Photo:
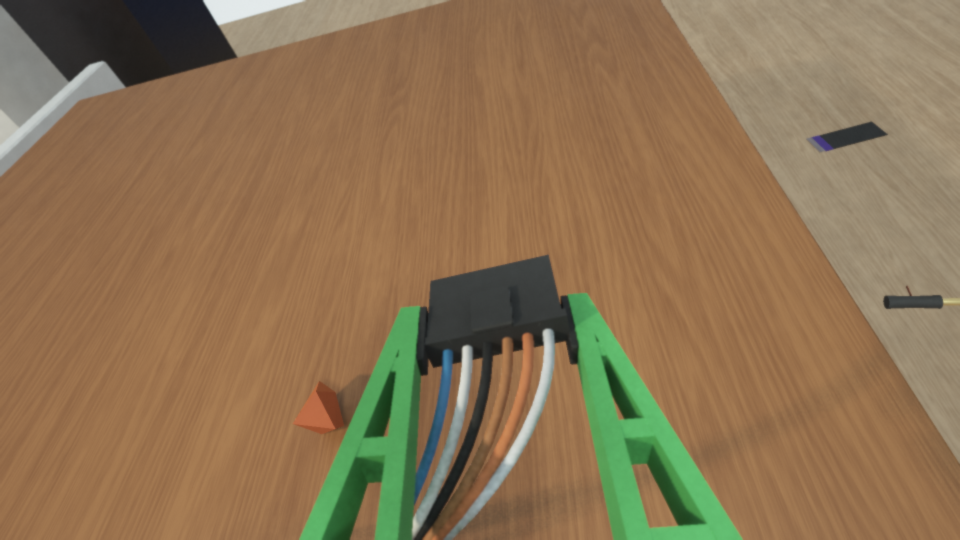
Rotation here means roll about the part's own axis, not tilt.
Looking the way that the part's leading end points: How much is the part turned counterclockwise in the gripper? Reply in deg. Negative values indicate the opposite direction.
9.7
